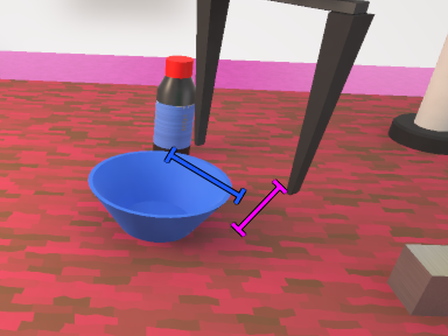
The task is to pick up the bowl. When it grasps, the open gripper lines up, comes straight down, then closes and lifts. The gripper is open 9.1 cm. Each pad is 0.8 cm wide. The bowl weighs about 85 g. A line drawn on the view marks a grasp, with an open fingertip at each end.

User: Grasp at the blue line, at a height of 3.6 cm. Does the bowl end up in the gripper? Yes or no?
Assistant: No
